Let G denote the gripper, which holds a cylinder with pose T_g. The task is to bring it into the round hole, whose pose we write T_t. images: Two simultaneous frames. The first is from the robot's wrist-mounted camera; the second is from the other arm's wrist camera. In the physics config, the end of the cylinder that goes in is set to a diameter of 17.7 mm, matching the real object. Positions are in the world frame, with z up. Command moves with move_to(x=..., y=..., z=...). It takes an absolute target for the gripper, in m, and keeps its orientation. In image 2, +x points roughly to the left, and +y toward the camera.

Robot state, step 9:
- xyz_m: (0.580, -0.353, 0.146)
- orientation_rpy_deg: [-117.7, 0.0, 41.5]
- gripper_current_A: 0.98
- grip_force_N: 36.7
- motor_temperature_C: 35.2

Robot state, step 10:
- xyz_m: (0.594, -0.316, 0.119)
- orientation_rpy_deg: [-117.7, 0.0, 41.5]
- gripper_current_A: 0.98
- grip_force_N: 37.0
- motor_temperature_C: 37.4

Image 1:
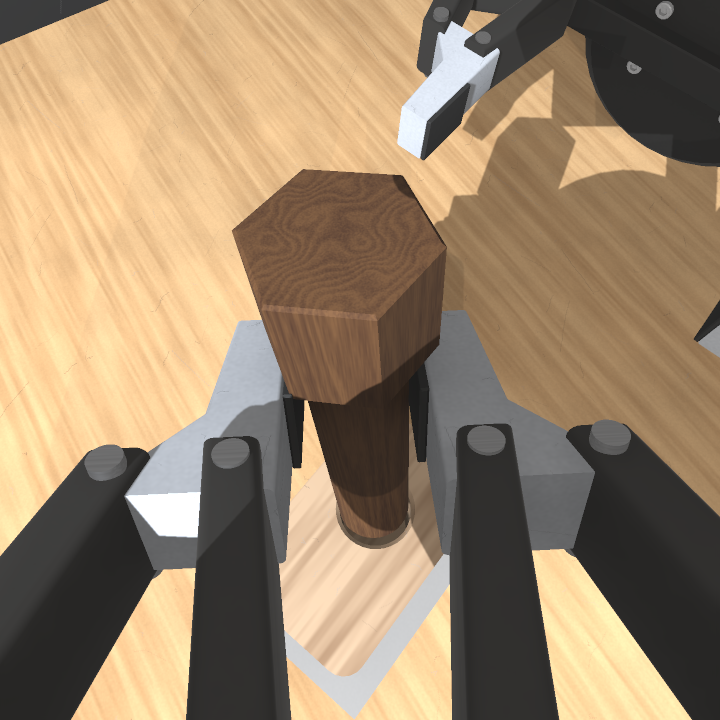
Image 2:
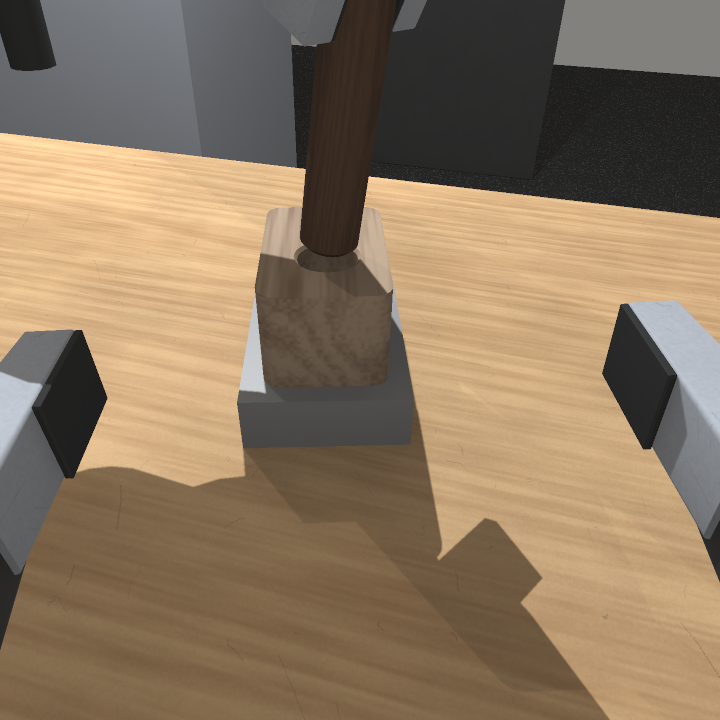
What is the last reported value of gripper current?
0.98 A
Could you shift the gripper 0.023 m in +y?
move_to(x=0.594, y=-0.293, z=0.119)
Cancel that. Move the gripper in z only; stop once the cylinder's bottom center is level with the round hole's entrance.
move_to(x=0.594, y=-0.316, z=0.116)
